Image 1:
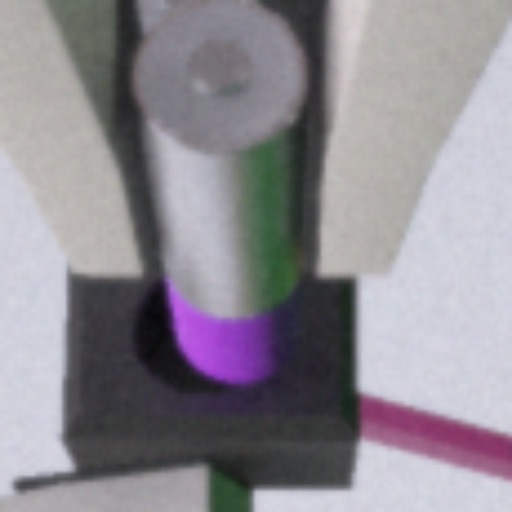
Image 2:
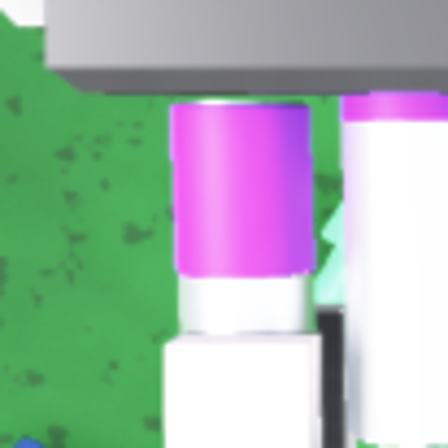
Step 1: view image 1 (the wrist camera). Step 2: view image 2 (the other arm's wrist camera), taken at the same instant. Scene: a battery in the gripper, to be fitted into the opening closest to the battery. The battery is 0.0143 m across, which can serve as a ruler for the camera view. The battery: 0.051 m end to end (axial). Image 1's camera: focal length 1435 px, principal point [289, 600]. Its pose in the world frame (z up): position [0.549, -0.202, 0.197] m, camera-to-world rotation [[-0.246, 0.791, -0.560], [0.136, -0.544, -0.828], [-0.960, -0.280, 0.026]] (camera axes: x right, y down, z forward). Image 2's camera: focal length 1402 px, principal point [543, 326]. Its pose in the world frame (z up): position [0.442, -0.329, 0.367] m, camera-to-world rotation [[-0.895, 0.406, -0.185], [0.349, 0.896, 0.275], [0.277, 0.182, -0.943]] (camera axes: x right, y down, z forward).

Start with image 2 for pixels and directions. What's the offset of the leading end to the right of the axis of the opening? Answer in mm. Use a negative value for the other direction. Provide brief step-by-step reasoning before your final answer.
Leading end at [241, 103], opening at [229, 95]
Gap along the axis ≈ 0.8 mm
Pushed straight in, it lands at [241, 95]
Its miss has a component of 11.5 px to the right
Scale that way ≈ 9.97 px/mm
Offset = 11.5 / 9.97 = 1.2 mm
Answer: 1.2

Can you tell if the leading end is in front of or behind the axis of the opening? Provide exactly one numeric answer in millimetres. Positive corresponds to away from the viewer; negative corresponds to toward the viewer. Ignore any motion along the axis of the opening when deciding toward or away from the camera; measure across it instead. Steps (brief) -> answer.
Image 2: leading end at [241, 103], opening at [229, 95]
Image 1: leading end at [239, 324], opening at [201, 329]
Let g be the gap along the axis, d the offset away from image 2's camera, and s the offset to the right in image 2
s ≈ 1.2 mm
In image 2 it looks 0.8 mm out along the axis: 1.0 g + 0.01 d = 0.8
In image 1 it looks 4.3 mm across the axis (right is positive): 0.94 d + 0.35 s = 4.3
Solving: g = 0.8 mm, d = 4.1 mm
Answer: 4.1

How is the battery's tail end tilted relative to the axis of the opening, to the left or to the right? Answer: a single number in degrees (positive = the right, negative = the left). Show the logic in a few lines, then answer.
Leading end at [241, 103]
20 mm back along its center line: [247, 293]
If it were straight, that would be at [247, 293]
The difference has a component of 0.0 px to the right
At about 9.6 px/mm, that's 0.0 / 9.6 = 0.0 mm
Its tail end leans asin(0.0 / 20) = 0° that way
Answer: 0

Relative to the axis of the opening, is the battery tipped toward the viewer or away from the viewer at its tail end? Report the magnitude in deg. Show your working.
If it were straight, the battery would be seen about 90° from end-on
It's seen about 90° from end-on
Its tail end leans 90 - 90 = 0°
Answer: 0 degrees

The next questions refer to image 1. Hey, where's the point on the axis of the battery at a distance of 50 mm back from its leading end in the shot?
[219, 72]

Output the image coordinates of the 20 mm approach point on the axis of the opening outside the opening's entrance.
[190, 249]

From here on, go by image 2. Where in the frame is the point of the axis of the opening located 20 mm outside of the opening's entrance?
[236, 291]

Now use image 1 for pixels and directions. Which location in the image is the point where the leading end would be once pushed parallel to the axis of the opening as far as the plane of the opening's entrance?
[239, 327]

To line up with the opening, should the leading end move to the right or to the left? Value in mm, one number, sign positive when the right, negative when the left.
-4.4
